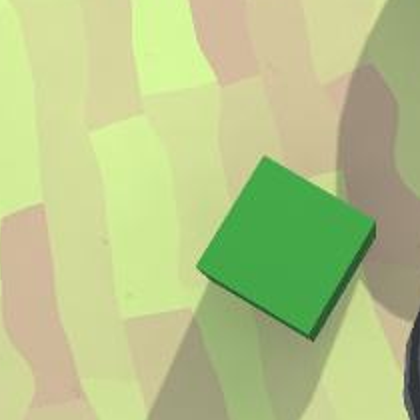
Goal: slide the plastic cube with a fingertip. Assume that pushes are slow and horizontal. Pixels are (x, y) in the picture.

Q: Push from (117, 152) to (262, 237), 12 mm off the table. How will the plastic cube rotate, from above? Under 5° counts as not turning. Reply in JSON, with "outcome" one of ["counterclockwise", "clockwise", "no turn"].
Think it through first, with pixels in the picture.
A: In the picture, it goes mostly right.
The center of mass is at (289, 251).
The push's line passes through the center of mass.
Pushing right, through the center of mass, slides it with almost no turn.
Answer: {"outcome": "no turn"}
